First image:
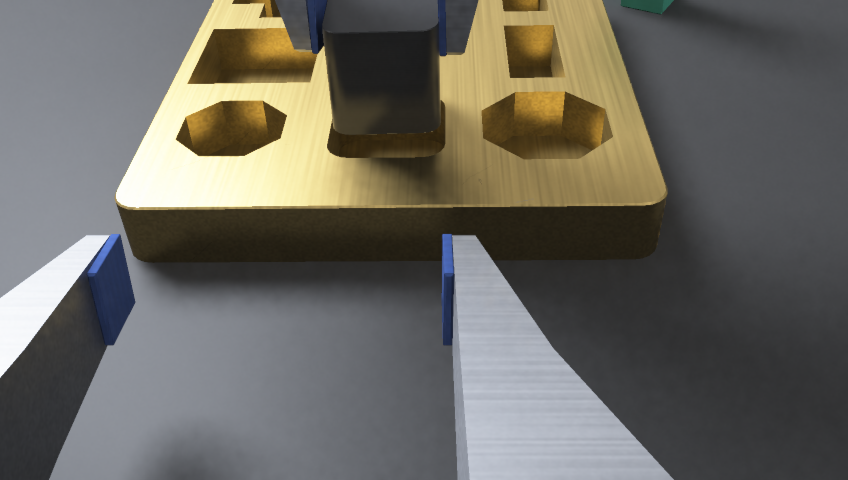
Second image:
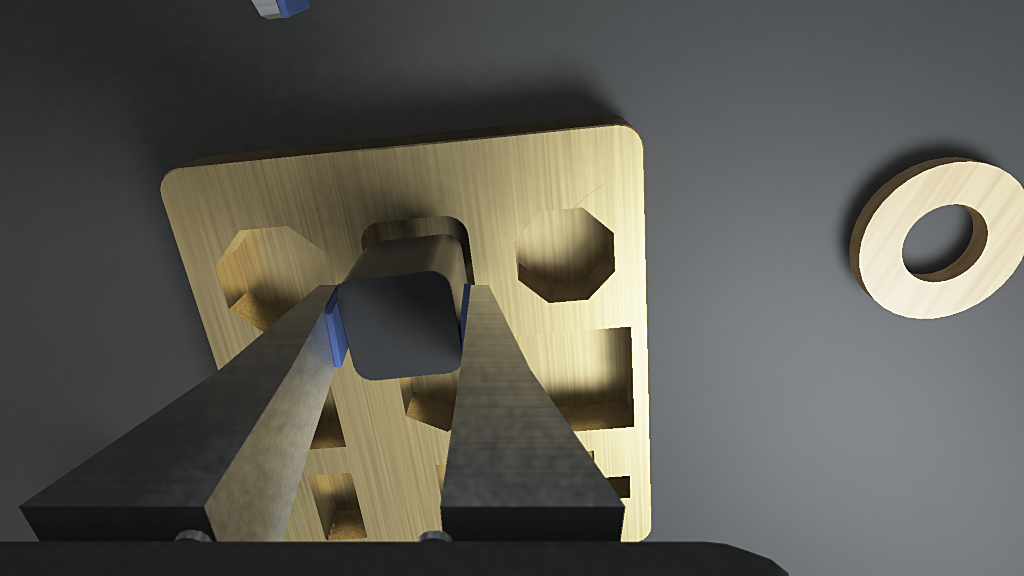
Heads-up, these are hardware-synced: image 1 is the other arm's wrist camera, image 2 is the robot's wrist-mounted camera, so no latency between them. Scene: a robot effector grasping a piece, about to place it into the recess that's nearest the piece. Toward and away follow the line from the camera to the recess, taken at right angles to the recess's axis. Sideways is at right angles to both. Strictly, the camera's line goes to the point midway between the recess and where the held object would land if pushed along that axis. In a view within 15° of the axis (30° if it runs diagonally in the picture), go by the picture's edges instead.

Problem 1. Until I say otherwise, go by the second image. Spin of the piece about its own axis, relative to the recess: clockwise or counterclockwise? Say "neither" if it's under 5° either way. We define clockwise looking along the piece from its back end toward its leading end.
neither
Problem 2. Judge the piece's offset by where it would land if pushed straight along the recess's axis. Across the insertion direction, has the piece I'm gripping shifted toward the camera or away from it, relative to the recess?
It has shifted away from the camera.
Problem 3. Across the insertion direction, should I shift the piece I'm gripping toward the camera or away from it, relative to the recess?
I should shift it toward the camera.
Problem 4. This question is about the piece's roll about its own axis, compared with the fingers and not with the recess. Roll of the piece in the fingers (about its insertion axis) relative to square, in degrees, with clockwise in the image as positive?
-7°
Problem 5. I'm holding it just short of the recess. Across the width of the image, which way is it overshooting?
To the right.
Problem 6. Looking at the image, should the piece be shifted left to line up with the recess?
Yes
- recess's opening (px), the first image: (387, 125)
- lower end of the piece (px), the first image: (388, 106)
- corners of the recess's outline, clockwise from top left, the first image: (336, 96), (445, 95), (445, 156), (324, 158)
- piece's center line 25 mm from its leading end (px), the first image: (382, 21)
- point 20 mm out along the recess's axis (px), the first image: (383, 59)
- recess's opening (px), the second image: (419, 270)
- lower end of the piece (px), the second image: (418, 283)
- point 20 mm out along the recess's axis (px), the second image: (408, 297)
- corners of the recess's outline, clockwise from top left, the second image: (357, 224), (465, 213), (479, 313), (377, 322)
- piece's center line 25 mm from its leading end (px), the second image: (403, 321)
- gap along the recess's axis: 4.5 mm
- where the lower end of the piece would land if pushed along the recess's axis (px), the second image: (420, 278)
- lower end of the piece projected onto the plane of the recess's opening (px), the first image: (388, 120)
